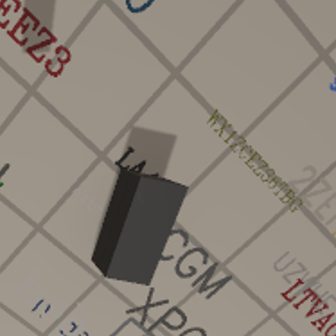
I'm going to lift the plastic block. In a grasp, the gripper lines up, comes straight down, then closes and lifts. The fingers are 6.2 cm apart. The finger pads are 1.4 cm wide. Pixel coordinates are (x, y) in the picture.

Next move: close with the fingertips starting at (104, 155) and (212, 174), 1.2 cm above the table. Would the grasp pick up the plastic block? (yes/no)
no
